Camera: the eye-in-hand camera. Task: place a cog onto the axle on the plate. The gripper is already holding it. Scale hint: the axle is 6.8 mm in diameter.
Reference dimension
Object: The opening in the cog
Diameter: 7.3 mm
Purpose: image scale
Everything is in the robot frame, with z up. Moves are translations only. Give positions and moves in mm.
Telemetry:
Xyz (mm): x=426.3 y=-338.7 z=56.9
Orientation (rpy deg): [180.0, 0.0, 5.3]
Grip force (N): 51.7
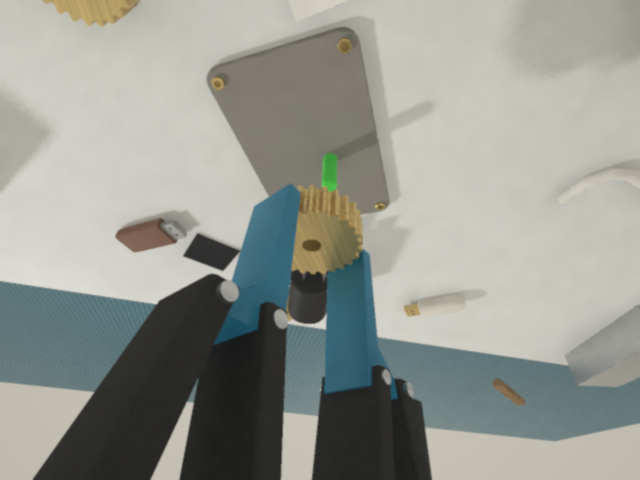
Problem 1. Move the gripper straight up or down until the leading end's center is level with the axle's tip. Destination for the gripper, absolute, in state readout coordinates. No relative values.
x=426.3 y=-338.7 z=31.6
